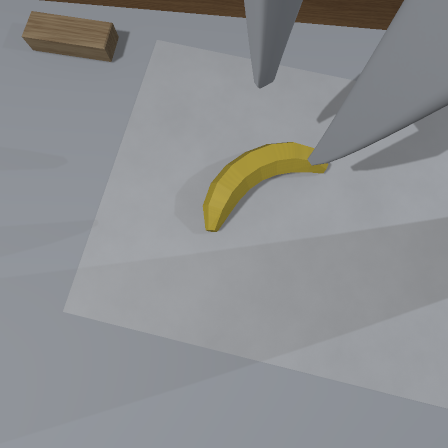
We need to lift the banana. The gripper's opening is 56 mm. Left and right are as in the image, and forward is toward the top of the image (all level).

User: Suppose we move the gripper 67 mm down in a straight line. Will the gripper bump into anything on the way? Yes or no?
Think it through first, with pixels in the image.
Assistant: Path of the gripper's tip: [289, 119] to [269, 165]
Height above the table: 112 mm to 44 mm
Nothing is in the way.
Answer: No
